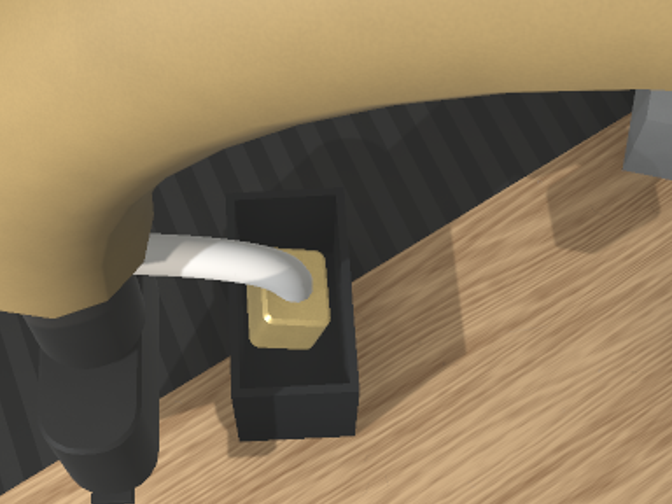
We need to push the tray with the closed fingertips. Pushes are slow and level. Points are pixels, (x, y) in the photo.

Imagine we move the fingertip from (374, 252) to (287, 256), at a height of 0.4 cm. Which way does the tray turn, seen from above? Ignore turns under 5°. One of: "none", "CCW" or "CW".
CCW
